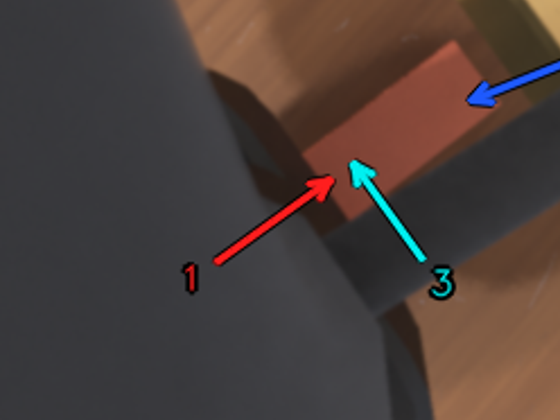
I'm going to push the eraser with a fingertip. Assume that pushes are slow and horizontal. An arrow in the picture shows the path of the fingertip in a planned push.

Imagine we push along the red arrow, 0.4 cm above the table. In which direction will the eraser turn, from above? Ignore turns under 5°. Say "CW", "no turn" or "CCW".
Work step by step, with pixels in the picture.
The push goes from (217, 261) to (329, 180).
In the picture, it goes mostly right.
The center of mass is at (398, 130).
The push's line passes through the center of mass.
Pushing right, through the center of mass, slides it with almost no turn.
Answer: no turn
